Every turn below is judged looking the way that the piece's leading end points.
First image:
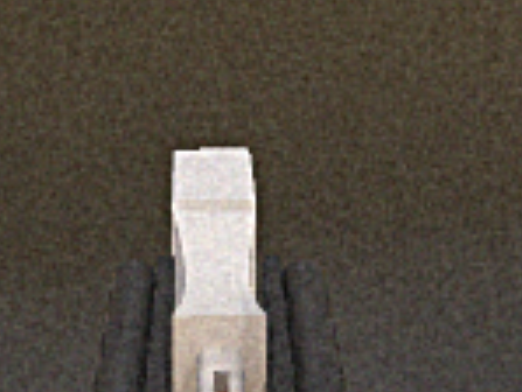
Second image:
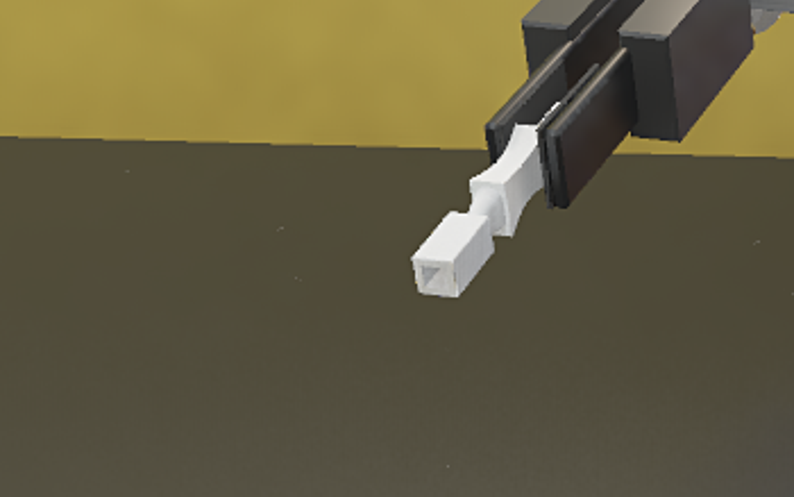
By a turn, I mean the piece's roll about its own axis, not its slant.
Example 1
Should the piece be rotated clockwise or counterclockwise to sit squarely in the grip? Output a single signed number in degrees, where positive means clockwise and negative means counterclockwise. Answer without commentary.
0

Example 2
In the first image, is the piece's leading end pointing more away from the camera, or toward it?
Away
